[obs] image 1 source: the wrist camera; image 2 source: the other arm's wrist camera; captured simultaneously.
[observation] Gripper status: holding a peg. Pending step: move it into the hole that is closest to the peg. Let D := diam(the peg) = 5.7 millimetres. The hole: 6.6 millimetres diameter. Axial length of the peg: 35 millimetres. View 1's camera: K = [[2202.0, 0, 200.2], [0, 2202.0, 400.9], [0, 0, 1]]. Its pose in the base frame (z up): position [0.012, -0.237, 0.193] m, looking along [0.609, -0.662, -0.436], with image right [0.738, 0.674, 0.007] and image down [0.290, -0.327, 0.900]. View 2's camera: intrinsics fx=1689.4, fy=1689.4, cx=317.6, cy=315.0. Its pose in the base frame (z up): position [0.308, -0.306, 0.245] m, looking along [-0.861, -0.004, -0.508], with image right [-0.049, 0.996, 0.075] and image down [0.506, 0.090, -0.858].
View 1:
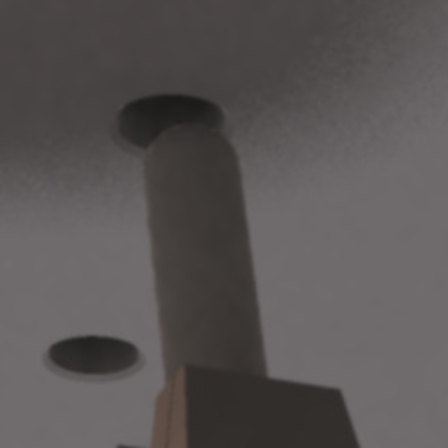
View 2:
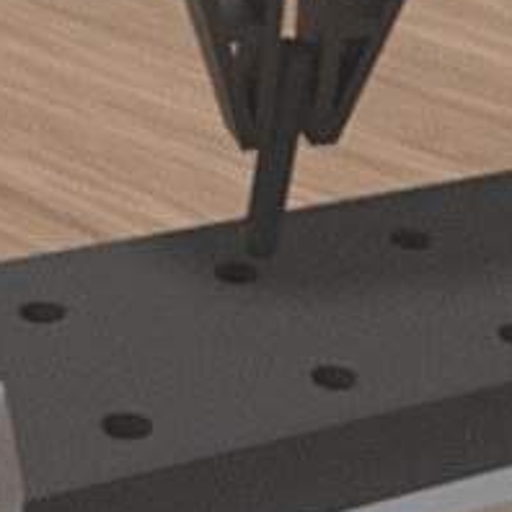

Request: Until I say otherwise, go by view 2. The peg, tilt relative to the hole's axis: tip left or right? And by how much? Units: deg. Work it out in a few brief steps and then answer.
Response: Tip at [258, 255]
30 mm back along its center line: [290, 75]
If it were straight, that would be at [270, 69]
The difference has a component of 20.6 px right
At about 7.09 px/mm, that's 20.6 / 7.09 = 2.9 mm
Its rear end leans asin(2.9 / 30) = 6° that way, so its tip points left
=> left, 6°
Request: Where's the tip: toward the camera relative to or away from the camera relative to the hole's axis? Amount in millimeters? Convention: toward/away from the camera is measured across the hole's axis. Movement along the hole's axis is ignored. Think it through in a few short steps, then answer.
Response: View 2: tip at [258, 255], hole at [236, 272]
View 1: tip at [186, 133], hole at [171, 129]
Let g be the gap along the axis, d the offset away from view 2's camera, and s the offset to the right in view 2
s ≈ 3.0 mm
In view 2 it looks 2.7 mm out along the axis: 0.87 g + 0.49 d = 2.7
In view 1 it looks 0.3 mm out along the axis: 0.84 g - 0.34 d - 0.43 s = 0.3
Solving: g = 2.4 mm, d = 1.3 mm
=> away, 1.3 mm
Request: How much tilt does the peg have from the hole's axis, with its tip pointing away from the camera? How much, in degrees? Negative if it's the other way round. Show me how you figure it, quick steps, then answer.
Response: If it were straight, the peg would be seen about 61° from end-on
It's seen about 59° from end-on
Its rear end leans 61 - 59 = 2° toward the camera, so its tip points away from the camera
=> 2
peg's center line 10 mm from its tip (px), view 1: [204, 280]
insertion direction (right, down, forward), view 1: [-0.01, -0.90, 0.44]
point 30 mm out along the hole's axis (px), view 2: [247, 87]
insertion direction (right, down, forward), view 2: [-0.07, 0.86, 0.51]
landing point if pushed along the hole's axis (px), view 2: [257, 269]
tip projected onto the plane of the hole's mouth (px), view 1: [186, 99]
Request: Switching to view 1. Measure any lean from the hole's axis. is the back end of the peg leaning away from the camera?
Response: no
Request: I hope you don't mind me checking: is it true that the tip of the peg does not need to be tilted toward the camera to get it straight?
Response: No
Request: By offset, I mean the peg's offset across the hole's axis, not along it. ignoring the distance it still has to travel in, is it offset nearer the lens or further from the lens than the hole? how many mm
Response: nearer the lens, 3.2 mm
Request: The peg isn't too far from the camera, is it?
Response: No, it isn't.
